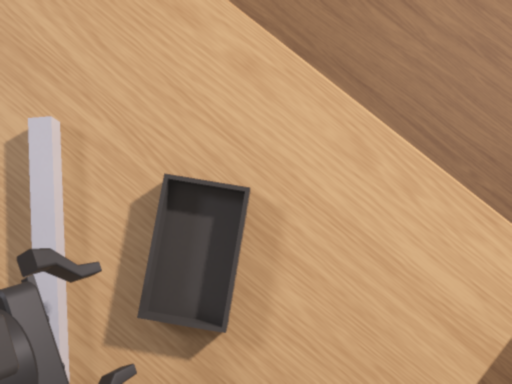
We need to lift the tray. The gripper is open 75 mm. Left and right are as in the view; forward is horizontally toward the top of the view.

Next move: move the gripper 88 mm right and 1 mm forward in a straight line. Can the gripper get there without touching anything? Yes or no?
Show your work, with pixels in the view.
Path of the gripper's tip: (111, 319) to (222, 317)
Height above the table: 56 mm to 56 mm
Nothing is in the way.
Answer: Yes
